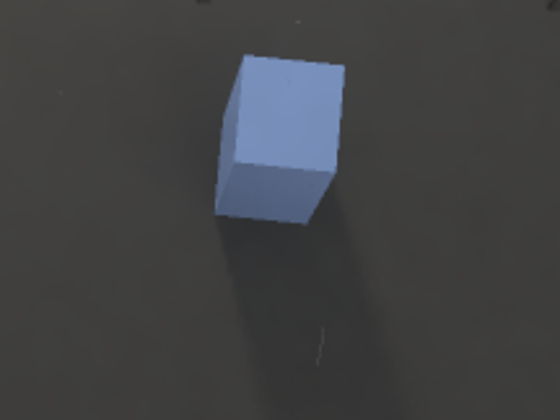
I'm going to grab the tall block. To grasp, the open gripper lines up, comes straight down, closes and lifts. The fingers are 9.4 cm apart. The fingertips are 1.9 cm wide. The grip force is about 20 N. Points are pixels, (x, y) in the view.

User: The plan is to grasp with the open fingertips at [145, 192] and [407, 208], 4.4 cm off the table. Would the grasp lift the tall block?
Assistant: Yes.
